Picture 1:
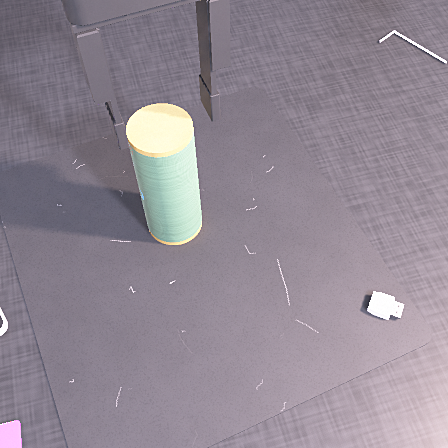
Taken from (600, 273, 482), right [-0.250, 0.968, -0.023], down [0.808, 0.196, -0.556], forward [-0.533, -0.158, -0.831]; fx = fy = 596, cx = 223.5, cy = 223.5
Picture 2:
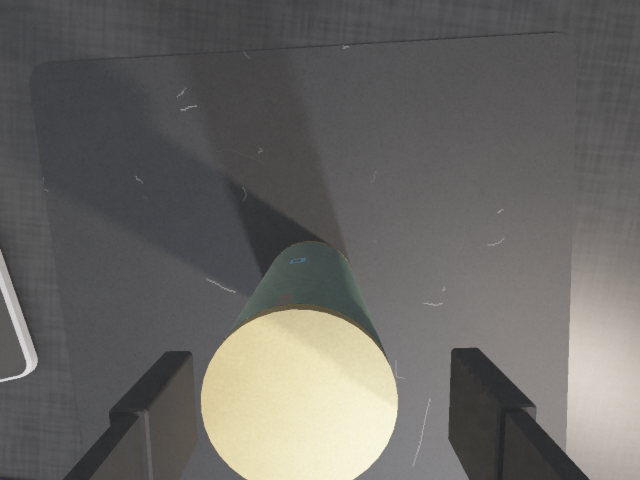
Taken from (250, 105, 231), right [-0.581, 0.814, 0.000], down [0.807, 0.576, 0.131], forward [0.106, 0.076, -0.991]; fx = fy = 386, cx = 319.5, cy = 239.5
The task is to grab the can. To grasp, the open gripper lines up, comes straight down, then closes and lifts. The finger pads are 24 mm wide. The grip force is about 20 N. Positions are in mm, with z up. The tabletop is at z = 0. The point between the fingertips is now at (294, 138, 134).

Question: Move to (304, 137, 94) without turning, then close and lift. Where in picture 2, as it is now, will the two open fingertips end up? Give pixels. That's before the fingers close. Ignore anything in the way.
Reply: (214, 358) and (397, 356)

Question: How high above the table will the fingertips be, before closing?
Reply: 94 mm

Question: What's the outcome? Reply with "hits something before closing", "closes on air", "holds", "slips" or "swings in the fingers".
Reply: holds

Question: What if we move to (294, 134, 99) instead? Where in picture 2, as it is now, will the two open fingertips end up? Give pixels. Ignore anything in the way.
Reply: (216, 338) and (407, 336)

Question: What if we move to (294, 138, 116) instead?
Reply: (213, 367) and (430, 364)
